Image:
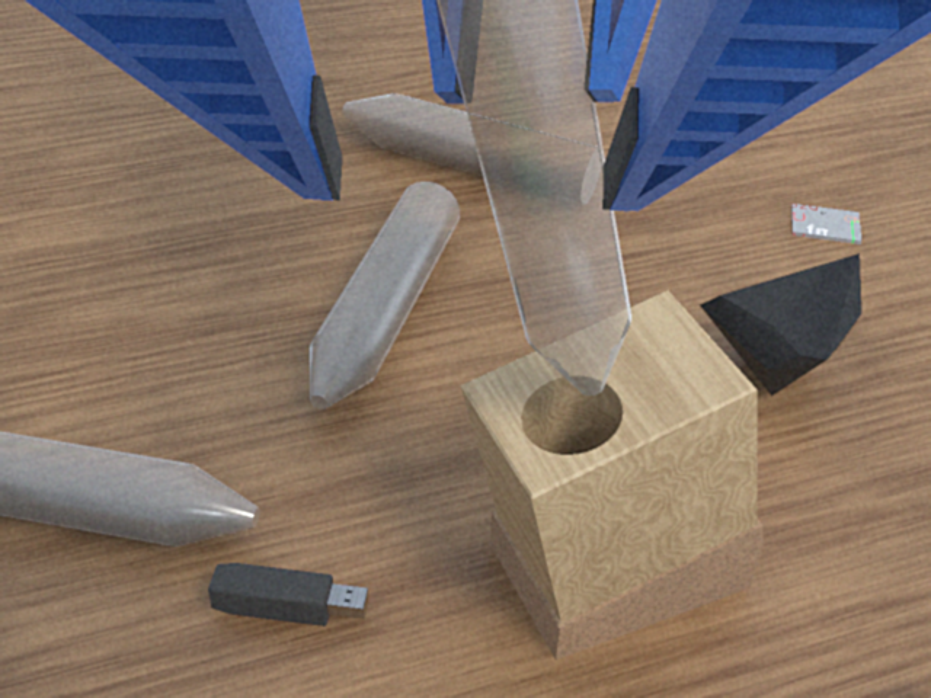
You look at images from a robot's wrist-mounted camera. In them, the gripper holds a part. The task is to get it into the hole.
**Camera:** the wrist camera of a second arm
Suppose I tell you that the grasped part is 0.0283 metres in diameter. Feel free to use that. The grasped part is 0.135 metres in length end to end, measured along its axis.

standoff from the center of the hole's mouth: 9 mm

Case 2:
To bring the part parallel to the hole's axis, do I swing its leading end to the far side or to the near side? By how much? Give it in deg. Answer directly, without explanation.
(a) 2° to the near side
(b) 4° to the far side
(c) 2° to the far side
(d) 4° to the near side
c

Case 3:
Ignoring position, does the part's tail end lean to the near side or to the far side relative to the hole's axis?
far side

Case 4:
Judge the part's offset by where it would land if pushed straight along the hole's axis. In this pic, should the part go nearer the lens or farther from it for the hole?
Nearer

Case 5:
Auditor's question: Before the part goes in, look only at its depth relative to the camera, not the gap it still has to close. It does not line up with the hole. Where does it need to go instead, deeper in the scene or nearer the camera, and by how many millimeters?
Nearer the camera, 1 mm
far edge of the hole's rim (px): [565, 376]
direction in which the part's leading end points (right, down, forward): [0.21, 0.69, 0.69]
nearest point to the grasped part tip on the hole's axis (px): [567, 392]
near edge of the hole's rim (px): [578, 454]
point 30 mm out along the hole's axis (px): [558, 342]
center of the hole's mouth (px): [571, 414]

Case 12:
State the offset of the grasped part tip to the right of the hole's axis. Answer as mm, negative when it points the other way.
7

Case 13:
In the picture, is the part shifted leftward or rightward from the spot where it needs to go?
It's shifted rightward.
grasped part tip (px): [591, 386]
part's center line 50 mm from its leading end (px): [562, 252]

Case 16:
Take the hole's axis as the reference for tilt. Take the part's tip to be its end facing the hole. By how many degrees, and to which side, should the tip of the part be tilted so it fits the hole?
2° to the left
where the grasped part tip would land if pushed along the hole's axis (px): [594, 408]
